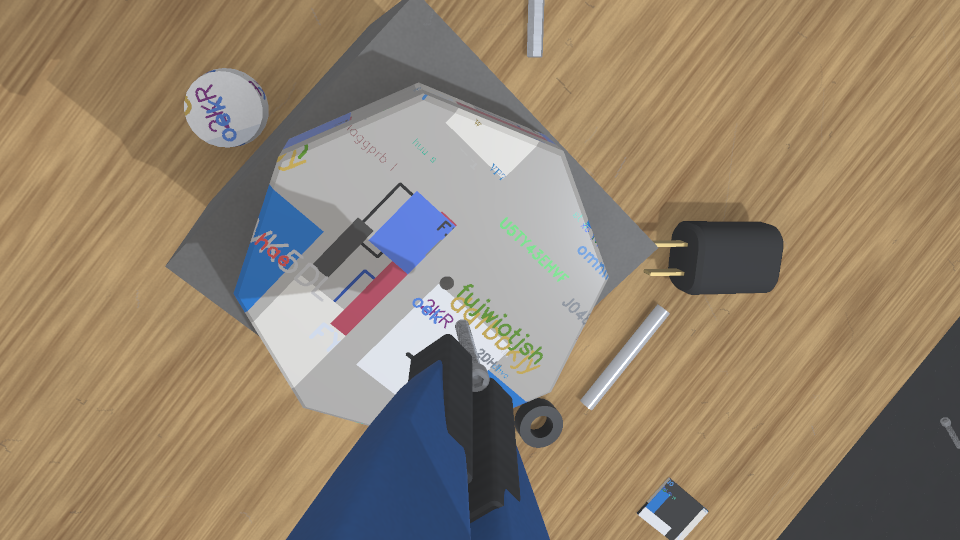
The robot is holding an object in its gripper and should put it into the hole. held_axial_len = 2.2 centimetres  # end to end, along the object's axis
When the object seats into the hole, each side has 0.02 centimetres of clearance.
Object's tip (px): (462, 325)
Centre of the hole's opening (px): (446, 283)
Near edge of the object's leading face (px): (460, 319)
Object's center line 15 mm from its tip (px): (471, 361)
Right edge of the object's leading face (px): (469, 323)
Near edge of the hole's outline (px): (445, 276)
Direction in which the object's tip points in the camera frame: [-0.14, -0.38, 0.92]
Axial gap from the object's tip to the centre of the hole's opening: 18.1 mm
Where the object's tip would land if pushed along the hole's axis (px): (453, 291)

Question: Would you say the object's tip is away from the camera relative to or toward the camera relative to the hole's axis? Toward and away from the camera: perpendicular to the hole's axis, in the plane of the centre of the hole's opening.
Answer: Away

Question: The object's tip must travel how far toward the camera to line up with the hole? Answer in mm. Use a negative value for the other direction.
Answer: 2.3

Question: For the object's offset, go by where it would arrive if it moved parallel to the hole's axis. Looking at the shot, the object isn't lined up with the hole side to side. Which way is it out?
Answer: Right

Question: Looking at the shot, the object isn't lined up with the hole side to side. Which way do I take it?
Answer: Left

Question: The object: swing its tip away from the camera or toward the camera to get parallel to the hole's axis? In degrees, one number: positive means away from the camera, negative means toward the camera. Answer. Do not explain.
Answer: 1
